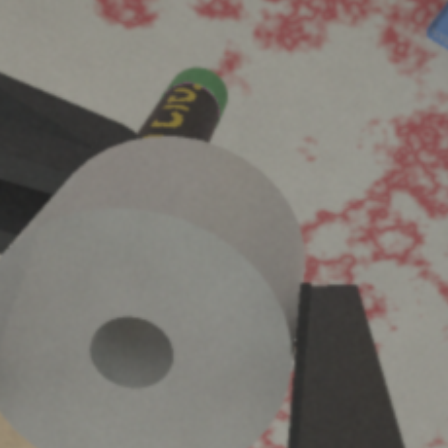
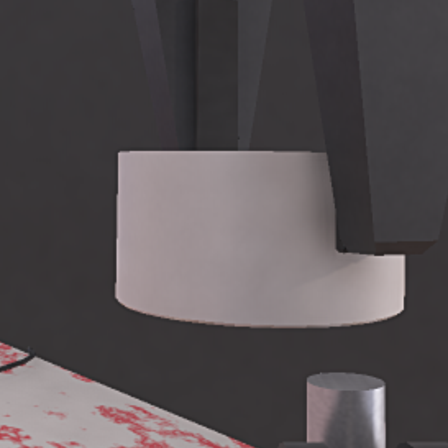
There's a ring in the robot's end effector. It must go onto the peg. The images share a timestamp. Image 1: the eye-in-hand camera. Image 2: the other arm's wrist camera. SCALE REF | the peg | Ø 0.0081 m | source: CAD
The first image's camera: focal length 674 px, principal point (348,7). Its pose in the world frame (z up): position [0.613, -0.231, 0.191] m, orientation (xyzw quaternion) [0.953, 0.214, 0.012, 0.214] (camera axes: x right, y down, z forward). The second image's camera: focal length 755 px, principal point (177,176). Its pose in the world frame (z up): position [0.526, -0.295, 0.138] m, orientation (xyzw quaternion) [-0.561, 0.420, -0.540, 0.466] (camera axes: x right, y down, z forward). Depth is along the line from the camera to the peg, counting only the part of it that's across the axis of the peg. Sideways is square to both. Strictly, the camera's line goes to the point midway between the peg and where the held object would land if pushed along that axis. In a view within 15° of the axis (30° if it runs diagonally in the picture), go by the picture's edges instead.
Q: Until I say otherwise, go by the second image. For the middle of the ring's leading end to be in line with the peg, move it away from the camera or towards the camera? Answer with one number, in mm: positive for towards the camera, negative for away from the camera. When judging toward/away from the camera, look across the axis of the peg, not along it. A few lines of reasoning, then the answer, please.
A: The second image: leading end at (257,299), peg at (345,381)
The first image: leading end at (175,255), peg at (110,255)
Let g be the gap along the axis, d the offset away from the second image's camera, and s the offset to the right in the second image
s ≈ -9.7 mm
In the second image it looks 8.8 mm out along the axis: 0.97 g + 0.22 d + 0.01 s = 8.8
In the first image it looks 7.3 mm across the axis (right is positive): 1.0 d - 0.01 s = 7.3
Solving: g = 7.5 mm, d = 7.2 mm
Answer: 7.2
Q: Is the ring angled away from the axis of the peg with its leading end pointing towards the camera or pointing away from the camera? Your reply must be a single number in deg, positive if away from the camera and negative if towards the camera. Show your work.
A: If it were straight, the ring would be seen about 83° from end-on
It's seen about 81° from end-on
Its tail end leans 83 - 81 = 2° towards the camera, so its leading end points away from the camera
Answer: 2
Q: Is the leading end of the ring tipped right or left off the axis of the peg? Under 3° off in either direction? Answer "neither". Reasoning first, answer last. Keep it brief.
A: Leading end at (257,299)
10 mm back along its center line: (258,214)
If it were straight, that would be at (256,214)
The difference has a component of 1.9 px right
At about 8.54 px/mm, that's 1.9 / 8.54 = 0.2 mm
Its tail end leans asin(0.2 / 10) = 1° that way, so its leading end points left
Answer: neither
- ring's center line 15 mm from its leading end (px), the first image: (137,339)
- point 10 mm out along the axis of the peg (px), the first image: (84,302)
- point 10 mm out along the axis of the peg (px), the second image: (344,286)
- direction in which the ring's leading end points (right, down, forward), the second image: [-0.02, 1.00, 0.00]
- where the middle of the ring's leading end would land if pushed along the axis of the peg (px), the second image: (257,363)
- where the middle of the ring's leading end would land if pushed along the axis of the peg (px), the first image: (188,224)
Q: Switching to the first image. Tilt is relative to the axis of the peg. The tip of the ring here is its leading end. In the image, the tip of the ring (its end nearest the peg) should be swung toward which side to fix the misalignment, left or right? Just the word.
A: left
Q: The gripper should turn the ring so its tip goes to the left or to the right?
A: So the tip goes to the left.
